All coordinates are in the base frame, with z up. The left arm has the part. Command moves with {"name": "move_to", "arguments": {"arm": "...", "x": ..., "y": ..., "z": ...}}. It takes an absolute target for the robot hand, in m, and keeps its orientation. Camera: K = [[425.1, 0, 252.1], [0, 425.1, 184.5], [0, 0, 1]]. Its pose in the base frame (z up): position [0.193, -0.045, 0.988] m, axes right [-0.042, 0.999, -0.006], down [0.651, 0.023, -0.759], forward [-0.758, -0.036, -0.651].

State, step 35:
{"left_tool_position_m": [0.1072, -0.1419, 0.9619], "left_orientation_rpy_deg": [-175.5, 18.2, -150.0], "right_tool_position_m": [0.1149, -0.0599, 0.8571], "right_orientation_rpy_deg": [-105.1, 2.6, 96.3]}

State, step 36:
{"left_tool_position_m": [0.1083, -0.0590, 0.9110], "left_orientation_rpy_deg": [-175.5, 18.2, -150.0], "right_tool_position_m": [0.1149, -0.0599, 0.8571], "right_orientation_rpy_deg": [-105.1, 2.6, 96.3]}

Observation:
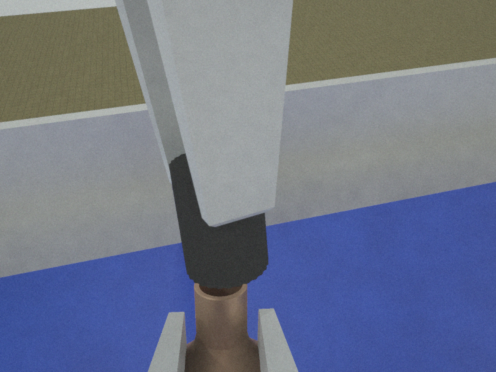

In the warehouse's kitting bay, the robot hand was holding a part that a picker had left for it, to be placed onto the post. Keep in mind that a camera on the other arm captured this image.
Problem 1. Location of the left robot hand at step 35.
[0.1072, -0.1419, 0.9619]

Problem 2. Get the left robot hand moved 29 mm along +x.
{"name": "move_to", "arguments": {"arm": "left", "x": 0.1373, "y": -0.0590, "z": 0.9110}}

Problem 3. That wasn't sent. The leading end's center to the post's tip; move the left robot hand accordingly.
{"name": "move_to", "arguments": {"arm": "left", "x": 0.1061, "y": -0.0619, "z": 0.8983}}

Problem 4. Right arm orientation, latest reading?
[-105.1, 2.6, 96.3]
